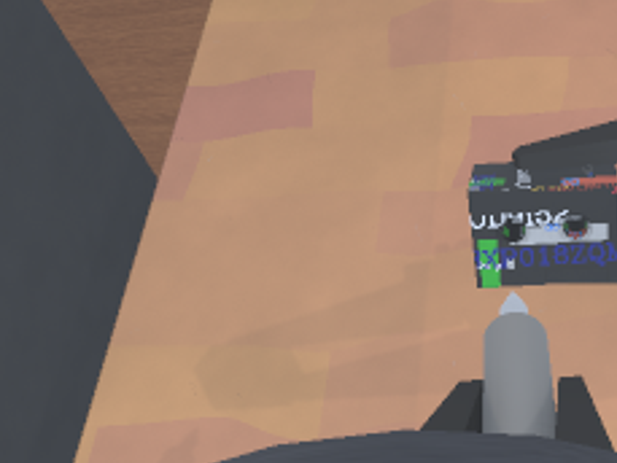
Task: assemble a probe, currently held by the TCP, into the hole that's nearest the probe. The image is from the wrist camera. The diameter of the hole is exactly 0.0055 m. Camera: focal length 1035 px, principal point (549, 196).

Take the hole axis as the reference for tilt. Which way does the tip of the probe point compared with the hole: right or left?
Left
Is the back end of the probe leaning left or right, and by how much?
Right, 4°
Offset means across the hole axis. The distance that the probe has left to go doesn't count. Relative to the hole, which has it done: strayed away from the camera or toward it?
away
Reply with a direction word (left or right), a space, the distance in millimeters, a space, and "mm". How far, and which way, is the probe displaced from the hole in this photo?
right 1.2 mm
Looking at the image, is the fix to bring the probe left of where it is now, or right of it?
The fix is to bring it left.
